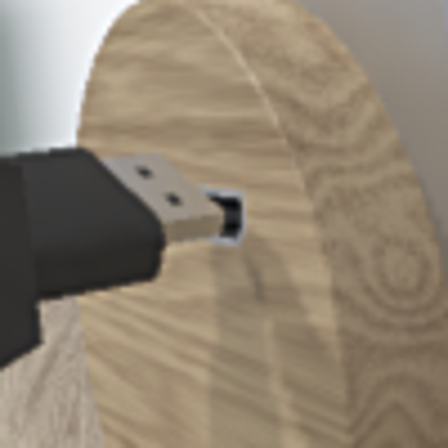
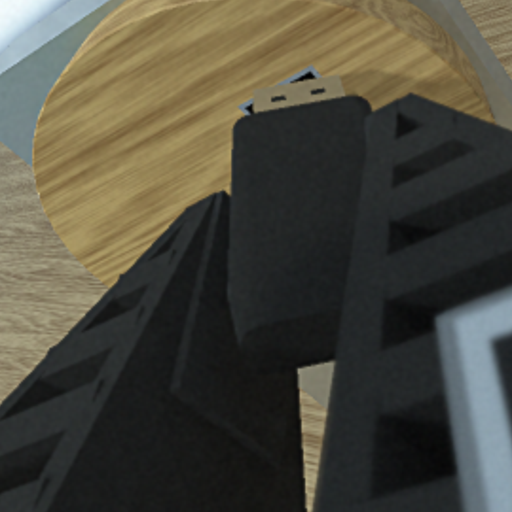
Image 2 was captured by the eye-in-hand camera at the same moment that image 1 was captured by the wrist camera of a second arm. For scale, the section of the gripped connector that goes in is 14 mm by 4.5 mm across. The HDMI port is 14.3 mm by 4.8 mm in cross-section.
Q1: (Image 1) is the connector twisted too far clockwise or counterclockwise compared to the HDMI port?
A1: clockwise

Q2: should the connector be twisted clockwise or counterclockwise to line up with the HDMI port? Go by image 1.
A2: counterclockwise

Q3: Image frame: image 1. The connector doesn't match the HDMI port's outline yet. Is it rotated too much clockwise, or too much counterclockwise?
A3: It's rotated too much clockwise.

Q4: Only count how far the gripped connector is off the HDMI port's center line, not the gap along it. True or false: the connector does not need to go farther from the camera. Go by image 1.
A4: False

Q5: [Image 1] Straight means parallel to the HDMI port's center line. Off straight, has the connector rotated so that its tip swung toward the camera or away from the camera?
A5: Away from the camera

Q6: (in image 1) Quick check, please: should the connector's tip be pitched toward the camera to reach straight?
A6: Yes

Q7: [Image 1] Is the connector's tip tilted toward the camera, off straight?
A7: No.

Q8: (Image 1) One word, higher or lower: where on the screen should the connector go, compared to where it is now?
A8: lower
